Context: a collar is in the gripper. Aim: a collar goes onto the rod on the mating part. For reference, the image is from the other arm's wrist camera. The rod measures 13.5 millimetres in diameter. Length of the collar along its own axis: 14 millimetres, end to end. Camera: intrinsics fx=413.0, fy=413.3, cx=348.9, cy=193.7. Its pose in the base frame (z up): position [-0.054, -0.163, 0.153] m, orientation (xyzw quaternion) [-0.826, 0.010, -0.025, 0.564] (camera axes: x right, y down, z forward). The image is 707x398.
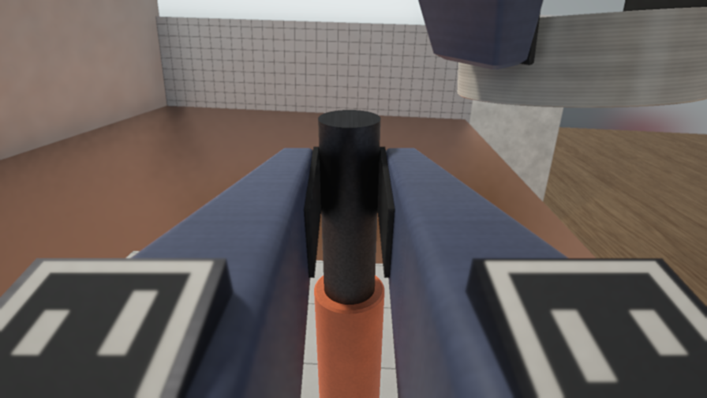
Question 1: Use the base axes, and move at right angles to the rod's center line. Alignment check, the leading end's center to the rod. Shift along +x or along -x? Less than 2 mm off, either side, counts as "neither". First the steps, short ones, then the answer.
Move right ≈ -44.8 mm, along [0.95, -0.30, 0.01]
Move farther from the camera ≈ -12.6 mm, along [0.30, 0.95, 0.10]
x: -44.8 × 0.95 + -12.6 × 0.3 = -46.3 mm
So: -x
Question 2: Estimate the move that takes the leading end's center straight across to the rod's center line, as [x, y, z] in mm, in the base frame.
[-46.5, 1.5, -1.5]
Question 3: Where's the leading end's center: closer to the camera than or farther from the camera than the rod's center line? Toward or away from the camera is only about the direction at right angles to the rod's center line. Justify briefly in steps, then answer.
Leading end at (570, 91), rod at (349, 118)
Gap along the axis ≈ 5.6 mm
Pushed straight on, it lands at (564, 117)
Its miss has a component of 16.0 px farther from the camera
Scale that way ≈ 1.27 px/mm
Offset = 16.0 / 1.27 = 12.6 mm
So: Farther
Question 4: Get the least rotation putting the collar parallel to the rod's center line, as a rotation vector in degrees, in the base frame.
[7, 3, 0]
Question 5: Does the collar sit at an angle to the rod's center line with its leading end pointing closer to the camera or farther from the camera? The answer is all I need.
Closer
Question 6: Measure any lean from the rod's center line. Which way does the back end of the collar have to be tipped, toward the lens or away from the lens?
Toward the lens
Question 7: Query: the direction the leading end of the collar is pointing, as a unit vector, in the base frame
[0.08, -0.03, -1.00]
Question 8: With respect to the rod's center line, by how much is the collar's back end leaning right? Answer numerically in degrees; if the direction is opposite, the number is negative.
-4
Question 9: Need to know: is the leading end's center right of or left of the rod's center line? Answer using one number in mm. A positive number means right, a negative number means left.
44.8
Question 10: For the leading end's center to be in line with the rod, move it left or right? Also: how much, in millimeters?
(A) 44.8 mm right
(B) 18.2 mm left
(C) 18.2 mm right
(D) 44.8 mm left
D
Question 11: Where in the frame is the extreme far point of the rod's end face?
(357, 110)
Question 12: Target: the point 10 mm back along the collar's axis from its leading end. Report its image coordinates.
(577, 40)
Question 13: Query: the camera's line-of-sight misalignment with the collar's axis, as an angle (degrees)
83
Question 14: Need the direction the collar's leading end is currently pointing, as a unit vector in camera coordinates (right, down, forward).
[0.05, 0.94, 0.34]
